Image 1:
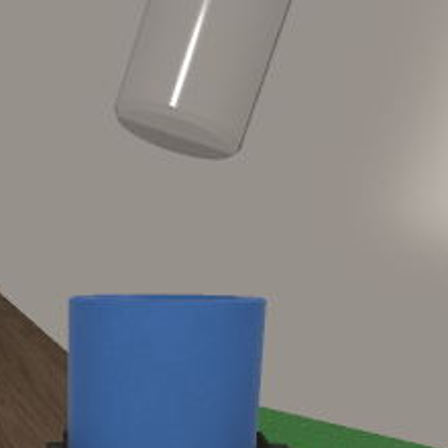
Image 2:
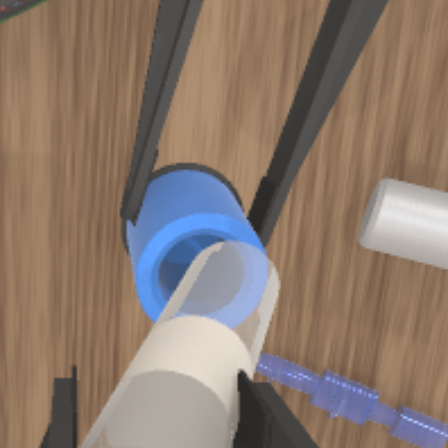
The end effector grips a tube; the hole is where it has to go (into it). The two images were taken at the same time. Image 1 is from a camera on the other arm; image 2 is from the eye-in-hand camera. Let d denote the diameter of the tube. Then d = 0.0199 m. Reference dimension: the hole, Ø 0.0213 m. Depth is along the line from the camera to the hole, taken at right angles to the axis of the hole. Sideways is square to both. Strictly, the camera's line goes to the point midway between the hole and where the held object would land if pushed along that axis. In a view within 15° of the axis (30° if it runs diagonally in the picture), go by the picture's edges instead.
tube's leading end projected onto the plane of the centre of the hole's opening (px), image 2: (216, 247)
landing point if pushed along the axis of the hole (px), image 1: (168, 299)
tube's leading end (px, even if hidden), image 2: (232, 283)
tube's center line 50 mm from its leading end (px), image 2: (187, 384)
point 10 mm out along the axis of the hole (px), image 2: (207, 294)
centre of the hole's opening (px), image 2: (201, 278)

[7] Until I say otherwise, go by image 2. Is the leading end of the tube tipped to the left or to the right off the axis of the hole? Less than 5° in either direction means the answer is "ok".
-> right

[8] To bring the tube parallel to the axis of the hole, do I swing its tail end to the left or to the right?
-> right
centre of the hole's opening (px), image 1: (166, 297)
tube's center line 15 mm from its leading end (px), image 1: (209, 30)

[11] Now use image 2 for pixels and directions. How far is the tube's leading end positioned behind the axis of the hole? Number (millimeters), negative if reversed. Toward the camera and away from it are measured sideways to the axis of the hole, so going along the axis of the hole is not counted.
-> -5.9

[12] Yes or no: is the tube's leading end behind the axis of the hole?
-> no

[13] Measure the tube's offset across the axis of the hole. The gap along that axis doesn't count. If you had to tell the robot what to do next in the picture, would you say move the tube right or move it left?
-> I'd say move it left.

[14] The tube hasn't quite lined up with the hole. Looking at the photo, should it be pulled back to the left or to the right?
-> It should be pulled back to the left.

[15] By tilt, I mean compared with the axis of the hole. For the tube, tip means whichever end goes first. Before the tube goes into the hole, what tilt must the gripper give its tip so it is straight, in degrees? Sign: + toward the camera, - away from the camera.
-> +9°
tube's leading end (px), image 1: (174, 136)
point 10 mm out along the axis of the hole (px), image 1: (168, 234)
